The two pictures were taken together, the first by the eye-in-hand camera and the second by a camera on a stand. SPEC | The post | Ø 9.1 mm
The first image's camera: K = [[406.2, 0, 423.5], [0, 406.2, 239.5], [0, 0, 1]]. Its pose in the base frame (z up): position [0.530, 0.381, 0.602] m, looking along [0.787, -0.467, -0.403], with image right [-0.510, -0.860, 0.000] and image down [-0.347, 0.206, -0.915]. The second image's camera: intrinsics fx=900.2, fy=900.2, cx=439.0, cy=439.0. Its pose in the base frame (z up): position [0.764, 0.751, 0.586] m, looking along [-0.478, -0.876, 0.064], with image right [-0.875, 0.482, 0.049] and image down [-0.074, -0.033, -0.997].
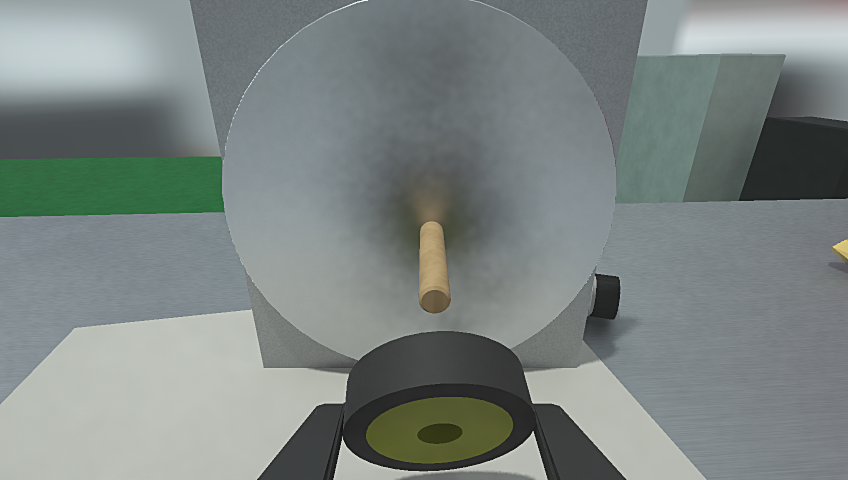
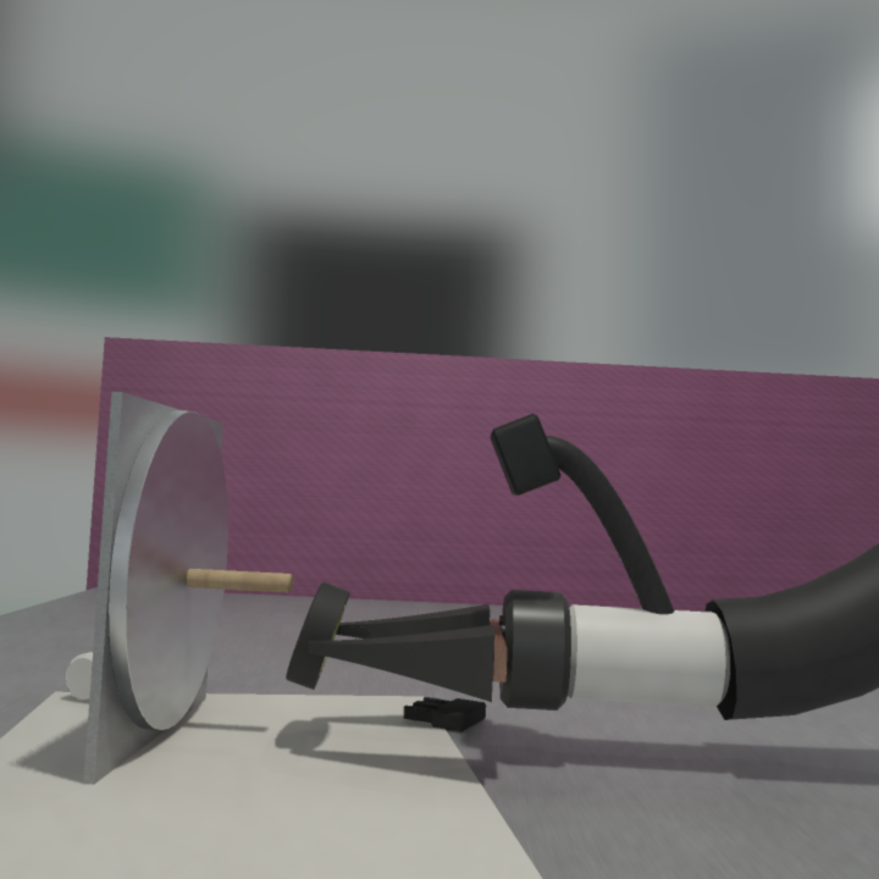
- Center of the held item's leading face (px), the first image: (435, 382)
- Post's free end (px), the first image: (434, 301)
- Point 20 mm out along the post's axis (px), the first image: (436, 347)
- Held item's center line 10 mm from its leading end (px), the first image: (438, 416)
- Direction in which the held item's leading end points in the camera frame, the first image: [-0.06, -0.65, 0.76]
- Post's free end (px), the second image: (291, 583)
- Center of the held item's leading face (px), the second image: (304, 630)
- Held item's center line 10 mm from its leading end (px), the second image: (323, 637)
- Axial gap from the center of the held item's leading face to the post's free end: 8 mm
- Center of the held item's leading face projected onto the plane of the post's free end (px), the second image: (288, 629)
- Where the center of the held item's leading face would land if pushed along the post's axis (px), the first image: (434, 364)
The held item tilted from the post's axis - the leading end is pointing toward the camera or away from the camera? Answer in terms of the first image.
Toward
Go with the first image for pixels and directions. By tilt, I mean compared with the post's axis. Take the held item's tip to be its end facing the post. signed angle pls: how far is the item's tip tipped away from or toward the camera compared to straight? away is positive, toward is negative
-17.2°
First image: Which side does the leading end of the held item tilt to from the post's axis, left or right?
Left
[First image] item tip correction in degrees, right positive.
2.7
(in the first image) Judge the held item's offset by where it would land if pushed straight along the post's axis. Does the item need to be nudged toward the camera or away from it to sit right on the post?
Toward it
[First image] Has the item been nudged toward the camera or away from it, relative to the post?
Away from it
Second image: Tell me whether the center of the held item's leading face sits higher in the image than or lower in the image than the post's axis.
Lower
